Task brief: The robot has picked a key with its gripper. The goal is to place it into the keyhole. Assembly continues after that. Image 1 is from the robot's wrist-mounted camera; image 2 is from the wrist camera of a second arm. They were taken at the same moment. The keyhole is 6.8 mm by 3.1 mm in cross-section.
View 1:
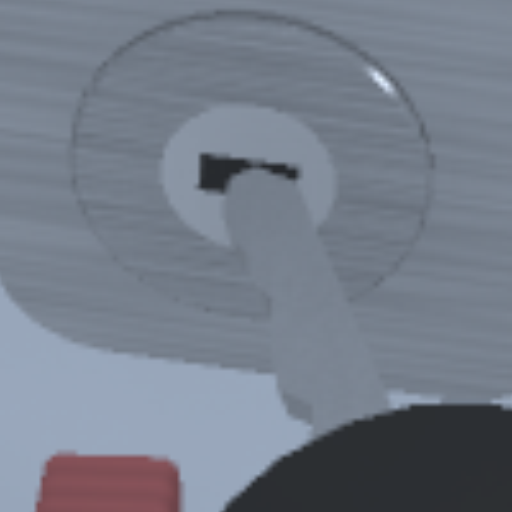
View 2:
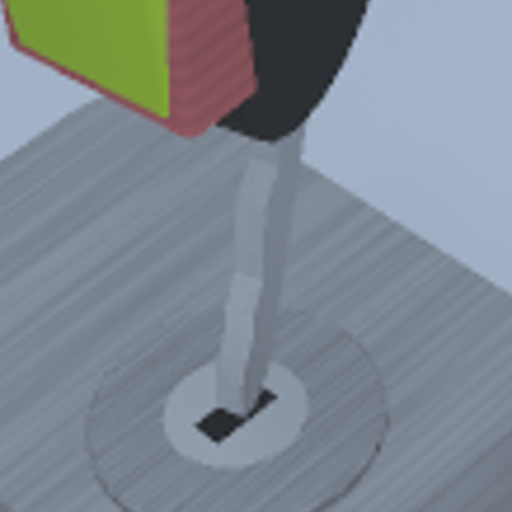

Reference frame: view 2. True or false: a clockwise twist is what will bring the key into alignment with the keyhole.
True
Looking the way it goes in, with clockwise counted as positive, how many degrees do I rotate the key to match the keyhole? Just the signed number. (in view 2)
+21
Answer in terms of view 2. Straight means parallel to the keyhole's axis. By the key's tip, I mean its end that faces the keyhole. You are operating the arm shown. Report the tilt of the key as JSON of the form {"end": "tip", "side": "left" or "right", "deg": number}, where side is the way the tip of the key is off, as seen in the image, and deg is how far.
{"end": "tip", "side": "left", "deg": 17}
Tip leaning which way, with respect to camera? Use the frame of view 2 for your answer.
Toward the camera.
